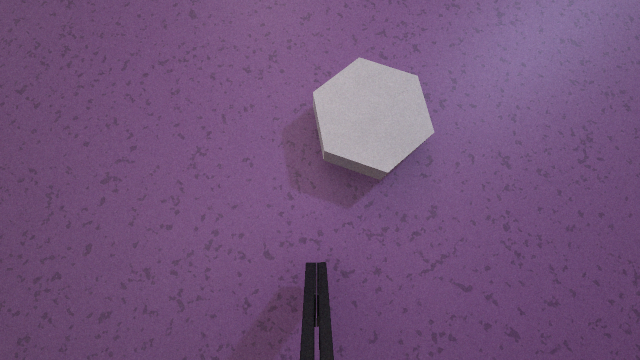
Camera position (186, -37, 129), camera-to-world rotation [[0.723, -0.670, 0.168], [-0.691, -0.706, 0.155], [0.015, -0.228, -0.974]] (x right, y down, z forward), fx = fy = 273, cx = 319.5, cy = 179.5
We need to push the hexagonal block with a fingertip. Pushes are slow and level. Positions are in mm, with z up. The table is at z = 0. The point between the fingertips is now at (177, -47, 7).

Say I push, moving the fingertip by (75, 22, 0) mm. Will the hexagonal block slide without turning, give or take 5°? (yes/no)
no

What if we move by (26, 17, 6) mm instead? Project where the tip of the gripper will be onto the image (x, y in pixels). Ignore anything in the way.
(333, 204)

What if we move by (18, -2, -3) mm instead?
(348, 250)

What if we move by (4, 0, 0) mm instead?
(322, 270)

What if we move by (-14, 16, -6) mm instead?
(268, 271)
